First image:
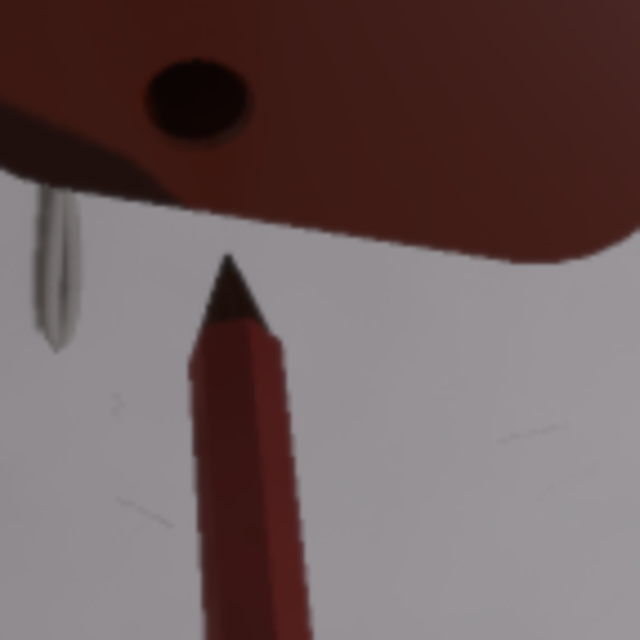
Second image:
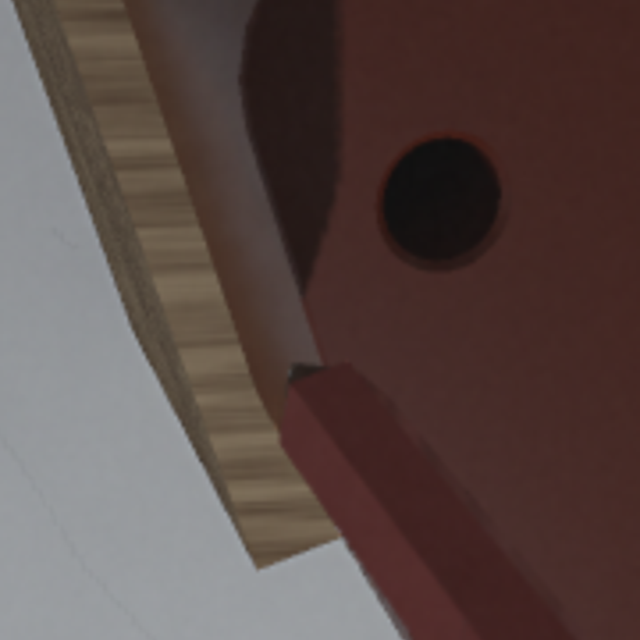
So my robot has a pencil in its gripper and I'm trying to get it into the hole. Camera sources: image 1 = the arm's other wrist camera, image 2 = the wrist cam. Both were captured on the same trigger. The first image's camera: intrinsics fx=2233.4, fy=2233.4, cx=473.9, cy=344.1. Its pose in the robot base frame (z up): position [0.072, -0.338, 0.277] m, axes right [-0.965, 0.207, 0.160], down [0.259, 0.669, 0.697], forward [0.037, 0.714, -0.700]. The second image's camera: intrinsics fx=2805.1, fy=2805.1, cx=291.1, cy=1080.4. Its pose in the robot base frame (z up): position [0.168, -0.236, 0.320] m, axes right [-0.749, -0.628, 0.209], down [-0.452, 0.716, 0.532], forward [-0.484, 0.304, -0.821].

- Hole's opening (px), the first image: (195, 105)
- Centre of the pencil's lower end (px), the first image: (227, 256)
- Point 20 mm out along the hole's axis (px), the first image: (215, 272)
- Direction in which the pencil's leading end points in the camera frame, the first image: [-0.13, -0.68, 0.72]
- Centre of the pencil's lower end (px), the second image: (294, 368)
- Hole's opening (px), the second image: (444, 202)
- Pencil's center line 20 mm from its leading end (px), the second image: (364, 459)
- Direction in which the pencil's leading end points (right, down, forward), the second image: [-0.22, -0.50, 0.84]
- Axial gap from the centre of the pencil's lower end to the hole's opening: 2.3 mm
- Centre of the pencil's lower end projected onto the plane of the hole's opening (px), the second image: (287, 357)
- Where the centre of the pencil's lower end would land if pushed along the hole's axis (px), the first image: (225, 238)
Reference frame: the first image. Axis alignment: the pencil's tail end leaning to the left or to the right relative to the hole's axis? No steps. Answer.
Left
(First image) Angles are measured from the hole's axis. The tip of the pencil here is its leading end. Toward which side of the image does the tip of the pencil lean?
Right
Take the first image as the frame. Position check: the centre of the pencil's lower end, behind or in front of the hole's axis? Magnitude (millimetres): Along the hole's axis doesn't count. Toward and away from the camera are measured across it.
14.7 mm behind
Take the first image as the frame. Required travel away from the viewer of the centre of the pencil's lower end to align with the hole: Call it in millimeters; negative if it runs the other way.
-14.7
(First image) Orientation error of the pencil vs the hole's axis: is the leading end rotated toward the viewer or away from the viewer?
Away
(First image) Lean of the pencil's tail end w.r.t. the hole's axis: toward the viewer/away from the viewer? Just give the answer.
Toward
